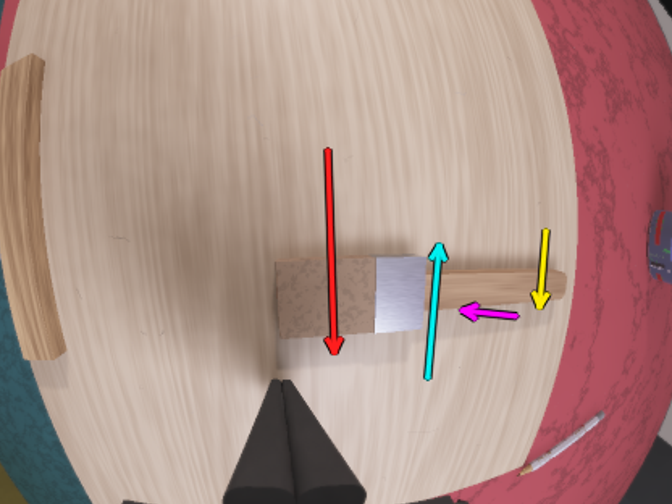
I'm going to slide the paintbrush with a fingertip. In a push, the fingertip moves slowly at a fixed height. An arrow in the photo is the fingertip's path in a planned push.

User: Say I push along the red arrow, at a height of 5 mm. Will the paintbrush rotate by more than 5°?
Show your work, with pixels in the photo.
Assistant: The push goes from (327, 150) to (334, 352).
In the photo, it goes mostly down.
The center of mass is at (433, 289).
The push's line passes left of the center of mass.
Pushing down, left of the center of mass, turns it counterclockwise.
Answer: Yes
